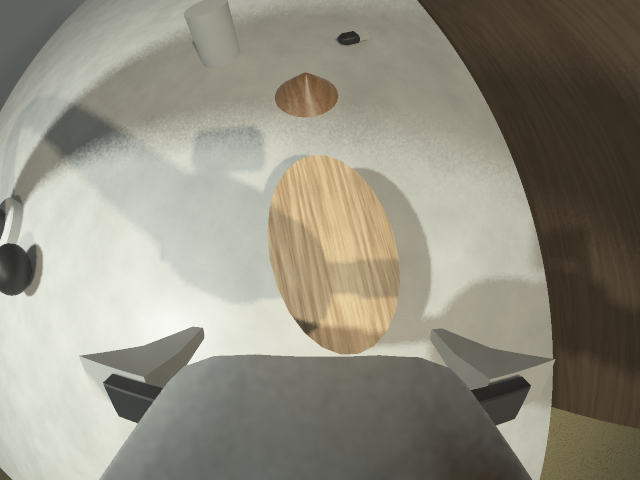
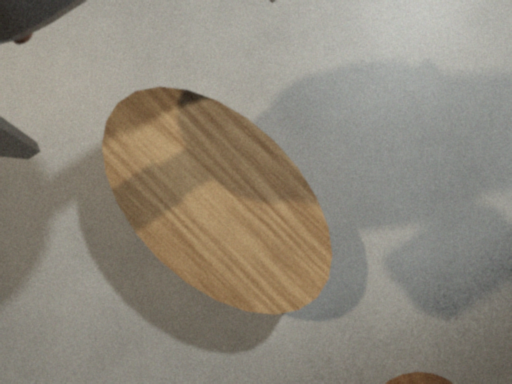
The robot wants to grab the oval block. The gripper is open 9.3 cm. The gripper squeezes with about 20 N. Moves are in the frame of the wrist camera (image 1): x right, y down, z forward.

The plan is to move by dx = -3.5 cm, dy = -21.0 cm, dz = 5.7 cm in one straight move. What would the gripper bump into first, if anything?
Nothing

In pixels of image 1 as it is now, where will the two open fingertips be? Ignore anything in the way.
[217, 26] and [333, 17]

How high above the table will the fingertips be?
7.4 cm

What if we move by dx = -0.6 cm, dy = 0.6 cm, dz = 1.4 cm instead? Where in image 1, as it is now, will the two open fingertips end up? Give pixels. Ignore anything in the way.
[205, 334] and [406, 337]

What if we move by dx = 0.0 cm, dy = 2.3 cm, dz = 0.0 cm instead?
[210, 380] and [424, 381]
